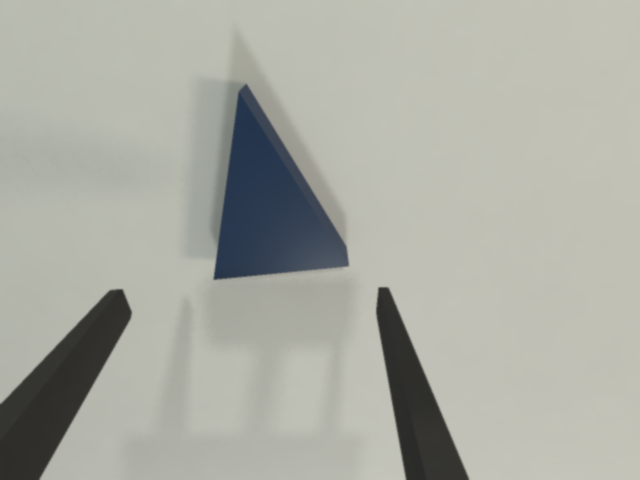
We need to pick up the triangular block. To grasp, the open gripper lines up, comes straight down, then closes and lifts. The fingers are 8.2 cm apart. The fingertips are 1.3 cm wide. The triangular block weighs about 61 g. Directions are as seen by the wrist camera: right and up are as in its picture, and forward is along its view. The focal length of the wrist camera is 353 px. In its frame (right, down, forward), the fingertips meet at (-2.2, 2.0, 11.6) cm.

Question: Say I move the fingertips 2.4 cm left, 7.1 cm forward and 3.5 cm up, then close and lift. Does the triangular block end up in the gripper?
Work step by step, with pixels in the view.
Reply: Open fingertips: (156, 211) and (310, 210)
Their height above the table: 0.5 cm
Way in: a finger hits the triangular block at (314, 214).
Answer: No.
